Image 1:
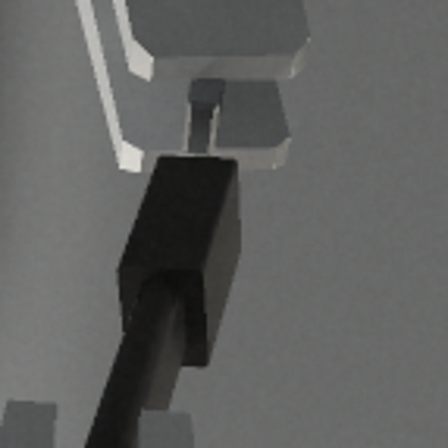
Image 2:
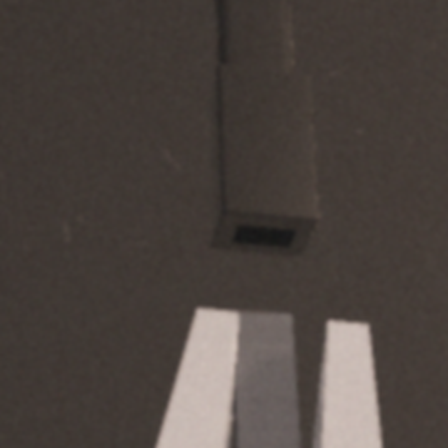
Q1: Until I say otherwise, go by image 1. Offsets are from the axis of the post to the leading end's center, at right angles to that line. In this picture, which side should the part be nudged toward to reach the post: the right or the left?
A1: It should be nudged toward the left.
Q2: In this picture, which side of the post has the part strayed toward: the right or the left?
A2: It has strayed toward the right.
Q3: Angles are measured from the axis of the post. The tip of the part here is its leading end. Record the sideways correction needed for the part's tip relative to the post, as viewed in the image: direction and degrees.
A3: Left, 5°
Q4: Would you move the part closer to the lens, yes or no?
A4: Yes
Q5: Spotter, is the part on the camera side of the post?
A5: No
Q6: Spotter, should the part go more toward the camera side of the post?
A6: Yes
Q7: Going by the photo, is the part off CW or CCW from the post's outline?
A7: It's off 9° CCW.
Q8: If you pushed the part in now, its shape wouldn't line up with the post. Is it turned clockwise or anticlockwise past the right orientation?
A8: It's turned anticlockwise past it.
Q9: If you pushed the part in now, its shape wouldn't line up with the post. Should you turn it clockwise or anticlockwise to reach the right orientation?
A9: Turn it clockwise.
